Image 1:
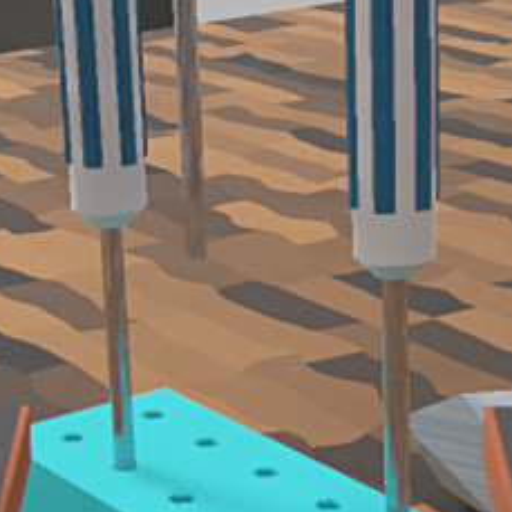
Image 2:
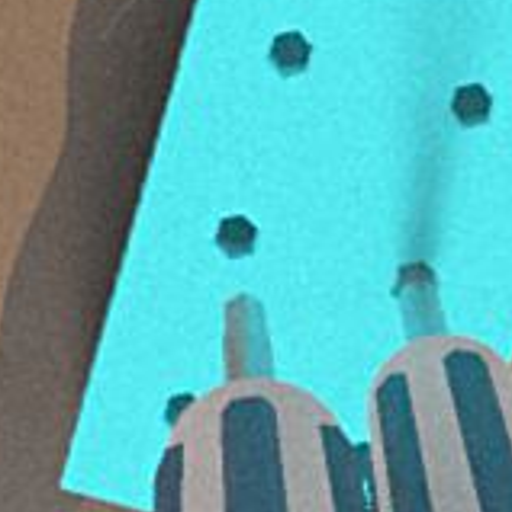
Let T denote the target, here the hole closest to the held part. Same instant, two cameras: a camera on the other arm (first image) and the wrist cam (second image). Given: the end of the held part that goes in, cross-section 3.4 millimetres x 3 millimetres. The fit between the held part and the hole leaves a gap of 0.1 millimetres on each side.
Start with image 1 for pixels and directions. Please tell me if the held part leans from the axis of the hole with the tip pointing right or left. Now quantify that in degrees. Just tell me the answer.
0 degrees
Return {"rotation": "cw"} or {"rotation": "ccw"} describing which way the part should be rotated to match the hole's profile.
{"rotation": "cw"}
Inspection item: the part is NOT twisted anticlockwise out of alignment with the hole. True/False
False
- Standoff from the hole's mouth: 31.2 mm
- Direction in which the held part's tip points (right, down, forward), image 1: [0.03, 0.93, 0.36]
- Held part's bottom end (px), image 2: [243, 313]
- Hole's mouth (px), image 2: [236, 235]
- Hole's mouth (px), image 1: [207, 442]
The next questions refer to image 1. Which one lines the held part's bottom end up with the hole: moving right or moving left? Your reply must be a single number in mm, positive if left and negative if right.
-0.4
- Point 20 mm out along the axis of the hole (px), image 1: [202, 324]
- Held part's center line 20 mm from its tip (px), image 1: [191, 132]
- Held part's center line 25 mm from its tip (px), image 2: [250, 388]
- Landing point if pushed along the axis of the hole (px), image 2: [246, 233]
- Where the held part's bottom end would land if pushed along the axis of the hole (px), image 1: [205, 443]
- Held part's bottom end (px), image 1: [196, 257]
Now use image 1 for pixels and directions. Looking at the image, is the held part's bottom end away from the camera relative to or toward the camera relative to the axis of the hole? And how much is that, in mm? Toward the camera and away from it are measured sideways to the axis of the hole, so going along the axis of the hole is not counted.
Toward, 0.7 mm
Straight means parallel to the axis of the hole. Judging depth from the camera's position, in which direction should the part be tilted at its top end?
Away from the camera's position
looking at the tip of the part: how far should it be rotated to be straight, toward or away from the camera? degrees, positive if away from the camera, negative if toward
-2°
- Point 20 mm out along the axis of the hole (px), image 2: [234, 284]
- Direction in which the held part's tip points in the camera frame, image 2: [-0.02, -0.24, 0.97]
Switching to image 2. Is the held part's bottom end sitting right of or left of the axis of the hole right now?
Right
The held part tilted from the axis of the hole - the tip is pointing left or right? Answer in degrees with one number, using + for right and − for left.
-1
